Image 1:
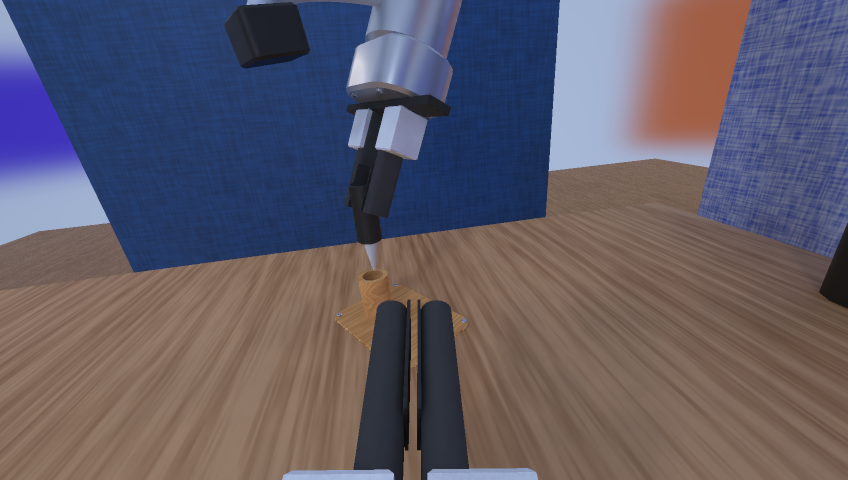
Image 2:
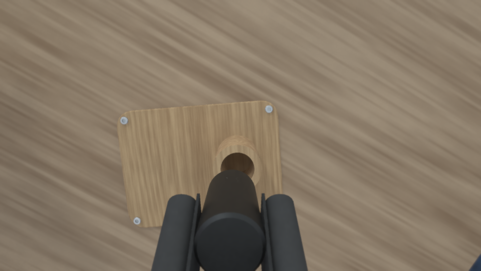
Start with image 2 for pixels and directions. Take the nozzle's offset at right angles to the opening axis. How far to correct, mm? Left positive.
-2.4 mm

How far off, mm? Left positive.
2.4 mm

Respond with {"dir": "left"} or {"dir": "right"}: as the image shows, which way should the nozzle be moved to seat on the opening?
{"dir": "right"}

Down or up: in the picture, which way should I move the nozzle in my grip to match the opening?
up

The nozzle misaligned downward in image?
Yes

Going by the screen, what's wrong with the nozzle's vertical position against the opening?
It's low
